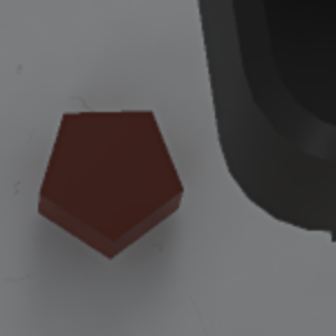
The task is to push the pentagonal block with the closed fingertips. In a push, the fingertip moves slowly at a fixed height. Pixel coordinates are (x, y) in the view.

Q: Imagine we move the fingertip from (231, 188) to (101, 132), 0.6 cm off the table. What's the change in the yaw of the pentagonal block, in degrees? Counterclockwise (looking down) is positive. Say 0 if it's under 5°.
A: 28
